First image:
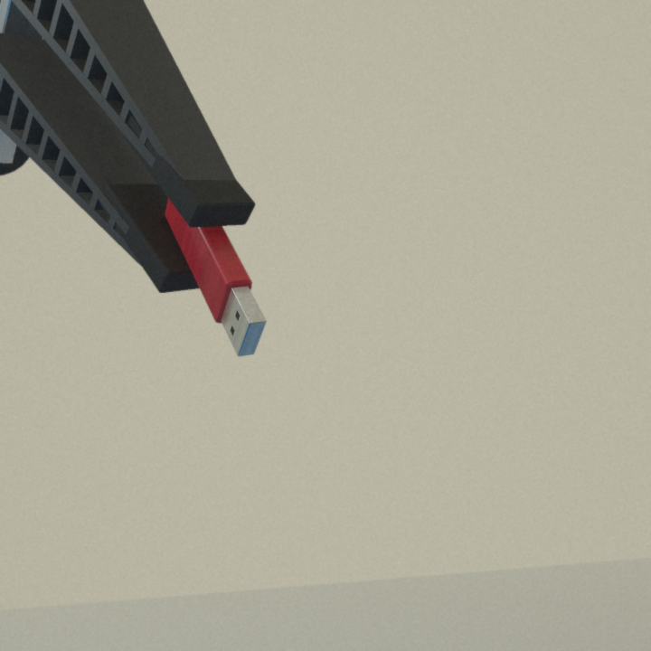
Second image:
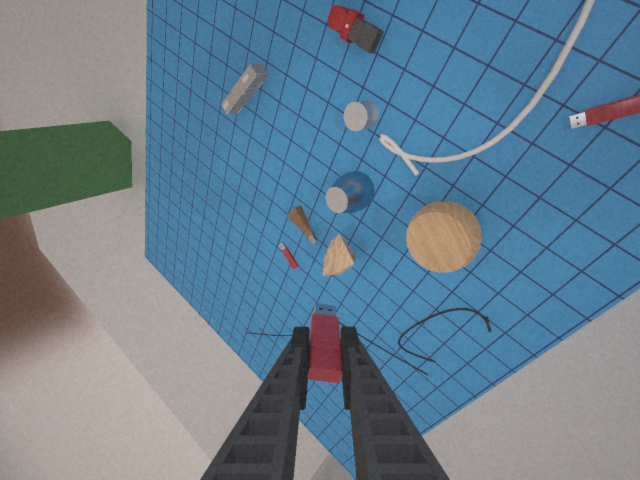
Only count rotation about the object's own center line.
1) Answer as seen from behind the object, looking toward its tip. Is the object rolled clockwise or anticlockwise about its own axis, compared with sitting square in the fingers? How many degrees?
clockwise, 10°
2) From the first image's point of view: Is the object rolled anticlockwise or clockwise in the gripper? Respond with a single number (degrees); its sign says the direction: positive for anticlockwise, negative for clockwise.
10
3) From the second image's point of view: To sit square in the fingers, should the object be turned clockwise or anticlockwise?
anticlockwise
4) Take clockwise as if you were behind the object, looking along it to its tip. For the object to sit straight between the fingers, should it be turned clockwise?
no
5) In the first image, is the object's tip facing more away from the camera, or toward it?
toward
